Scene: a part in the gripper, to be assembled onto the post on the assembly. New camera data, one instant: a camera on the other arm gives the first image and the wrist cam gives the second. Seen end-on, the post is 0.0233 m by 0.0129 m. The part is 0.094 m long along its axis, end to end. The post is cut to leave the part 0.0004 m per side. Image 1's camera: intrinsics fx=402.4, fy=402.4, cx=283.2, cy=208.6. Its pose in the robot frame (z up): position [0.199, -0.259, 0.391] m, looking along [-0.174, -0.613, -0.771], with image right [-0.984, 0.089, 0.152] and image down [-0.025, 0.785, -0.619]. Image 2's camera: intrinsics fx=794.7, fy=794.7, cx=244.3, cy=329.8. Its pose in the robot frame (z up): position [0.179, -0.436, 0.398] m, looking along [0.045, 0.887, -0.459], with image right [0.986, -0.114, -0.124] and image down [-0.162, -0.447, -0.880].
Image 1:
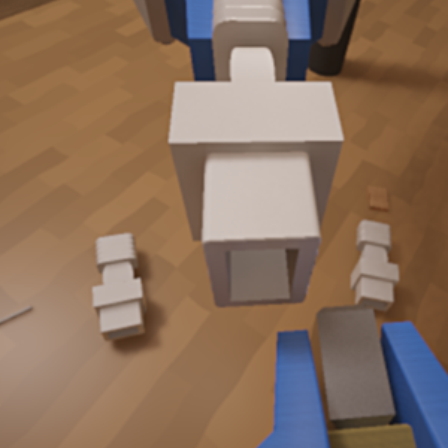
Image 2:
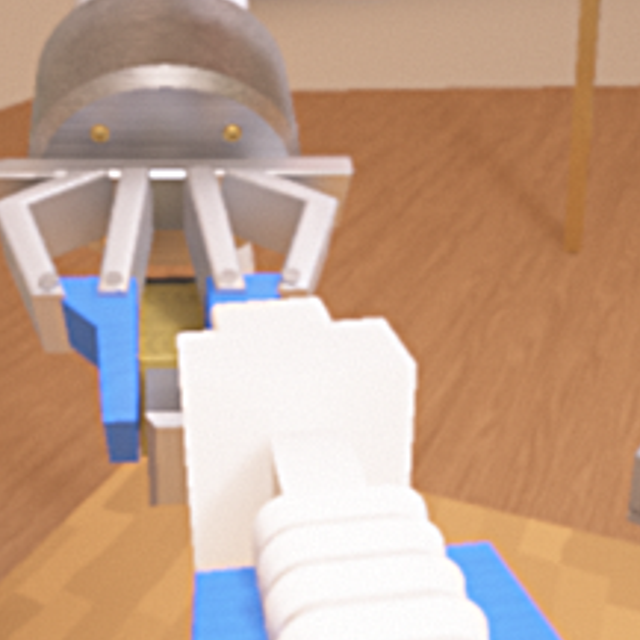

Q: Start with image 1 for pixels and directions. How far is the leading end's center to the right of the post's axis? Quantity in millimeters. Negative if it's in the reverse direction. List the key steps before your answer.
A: Leading end at [261, 277], post at [337, 319]
Gap along the axis ≈ 2.8 mm
Pushed straight on, it lands at [261, 290]
Its miss has a component of 70.7 px left
Scale that way ≈ 4.38 px/mm
Offset = 70.7 / 4.38 = 16.1 mm
Final answer: -16.1
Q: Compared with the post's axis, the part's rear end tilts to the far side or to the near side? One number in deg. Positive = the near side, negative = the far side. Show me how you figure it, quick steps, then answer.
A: Leading end at [261, 277]
50 mm back along its center line: [252, 112]
If it were straight, that would be at [252, 112]
The difference has a component of 0.0 px to the near side
At about 2.76 px/mm, that's 0.0 / 2.76 = 0.0 mm
Its rear end leans asin(0.0 / 50) = 0° that way
Final answer: 0
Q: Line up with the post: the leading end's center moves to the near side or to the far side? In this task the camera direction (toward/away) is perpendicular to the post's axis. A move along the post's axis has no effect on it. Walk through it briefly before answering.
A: Image 1: leading end at [261, 277], post at [337, 319]
Image 2: leading end at [267, 374], post at [178, 465]
Let g be the gap along the axis, d the offset away from image 1's camera, and s the offset to the right in image 1
s ≈ -16.1 mm
In image 1 it looks 10.3 mm out along the axis: 0.95 g - 0.31 d - 0.02 s = 10.3
In image 2 it looks -16.6 mm out along the axis: 0.54 g + 0.84 d - 0.1 s = -16.6
Solving: g = 2.8 mm, d = -23.5 mm
Final answer: far side
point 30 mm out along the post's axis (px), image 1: [321, 220]
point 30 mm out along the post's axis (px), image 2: [183, 557]
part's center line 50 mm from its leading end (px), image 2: [314, 528]
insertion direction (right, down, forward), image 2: [-0.11, -0.39, 0.92]
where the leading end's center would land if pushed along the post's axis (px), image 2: [266, 369]
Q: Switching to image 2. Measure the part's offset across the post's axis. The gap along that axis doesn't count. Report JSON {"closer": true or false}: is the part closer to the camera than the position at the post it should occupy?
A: {"closer": true}
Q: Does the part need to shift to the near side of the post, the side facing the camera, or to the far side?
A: far
